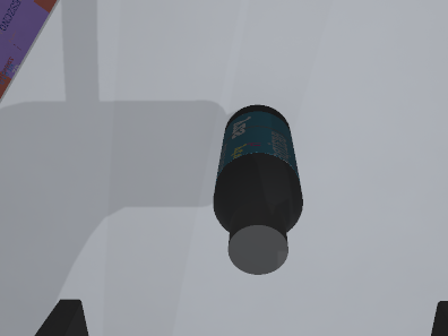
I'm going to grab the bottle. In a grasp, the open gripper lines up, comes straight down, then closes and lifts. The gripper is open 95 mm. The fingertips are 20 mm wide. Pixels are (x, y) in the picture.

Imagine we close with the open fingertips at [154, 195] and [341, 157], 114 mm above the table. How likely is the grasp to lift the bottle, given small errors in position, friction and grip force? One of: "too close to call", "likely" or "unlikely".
unlikely
